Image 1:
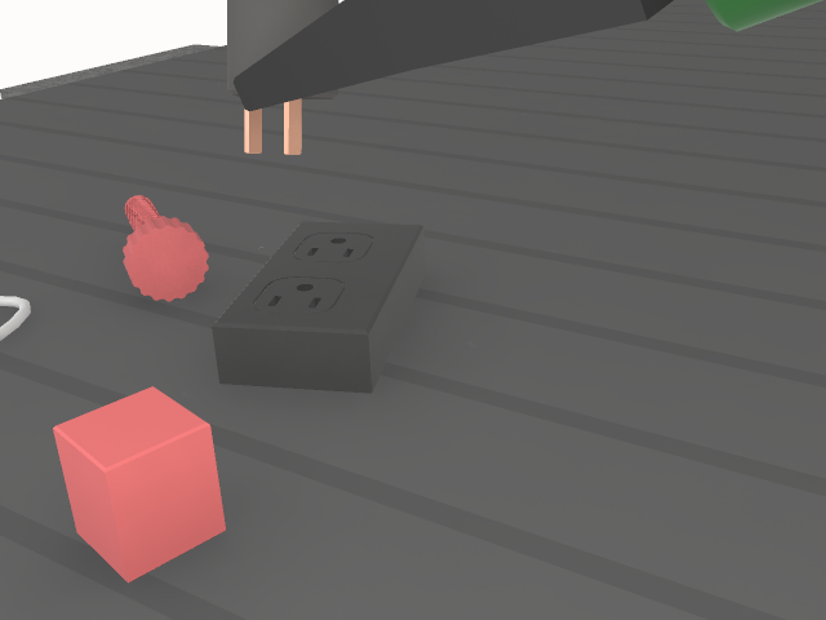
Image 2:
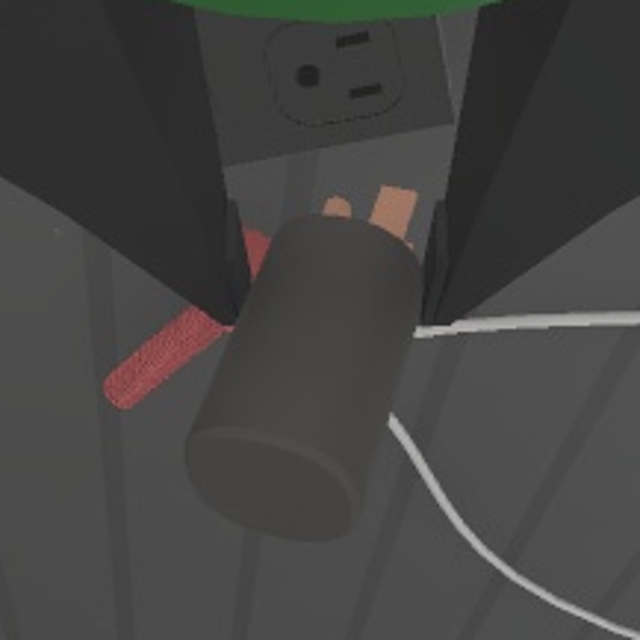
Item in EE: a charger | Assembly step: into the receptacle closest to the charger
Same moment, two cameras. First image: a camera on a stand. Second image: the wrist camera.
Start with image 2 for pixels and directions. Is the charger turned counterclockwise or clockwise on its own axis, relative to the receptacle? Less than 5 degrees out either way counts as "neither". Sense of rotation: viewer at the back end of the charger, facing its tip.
Clockwise
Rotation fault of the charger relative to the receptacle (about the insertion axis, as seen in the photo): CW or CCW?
CW
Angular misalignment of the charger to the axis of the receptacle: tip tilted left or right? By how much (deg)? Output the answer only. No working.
Right, 15 degrees
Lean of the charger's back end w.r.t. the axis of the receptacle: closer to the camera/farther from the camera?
Farther
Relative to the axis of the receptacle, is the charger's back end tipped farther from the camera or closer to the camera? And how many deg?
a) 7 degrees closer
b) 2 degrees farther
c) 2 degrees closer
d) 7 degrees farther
b
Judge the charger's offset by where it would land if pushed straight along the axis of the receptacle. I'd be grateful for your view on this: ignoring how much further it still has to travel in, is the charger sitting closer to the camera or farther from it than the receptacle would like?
closer
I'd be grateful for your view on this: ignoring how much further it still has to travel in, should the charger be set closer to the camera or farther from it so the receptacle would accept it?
farther
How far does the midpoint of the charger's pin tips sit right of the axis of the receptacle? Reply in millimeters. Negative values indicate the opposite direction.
7
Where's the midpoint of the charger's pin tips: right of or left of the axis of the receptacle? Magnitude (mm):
Right, 7 mm
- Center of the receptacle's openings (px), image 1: (299, 295)
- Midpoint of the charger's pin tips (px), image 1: (282, 154)
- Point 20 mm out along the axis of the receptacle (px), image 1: (293, 234)
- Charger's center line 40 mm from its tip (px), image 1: (283, 7)
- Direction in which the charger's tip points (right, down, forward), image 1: [-0.03, 0.98, 0.18]
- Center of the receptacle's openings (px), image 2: (335, 70)
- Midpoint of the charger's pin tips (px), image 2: (370, 211)
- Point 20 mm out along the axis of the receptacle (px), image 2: (334, 130)
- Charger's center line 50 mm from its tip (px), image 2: (290, 436)
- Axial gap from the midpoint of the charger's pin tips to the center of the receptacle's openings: 47 mm
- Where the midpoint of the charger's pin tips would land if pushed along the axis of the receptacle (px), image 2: (367, 57)
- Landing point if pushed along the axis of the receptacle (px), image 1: (297, 305)
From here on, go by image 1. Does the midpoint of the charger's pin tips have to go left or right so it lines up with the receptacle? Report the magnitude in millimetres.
Right, 1 mm
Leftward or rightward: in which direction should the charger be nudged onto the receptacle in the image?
Rightward
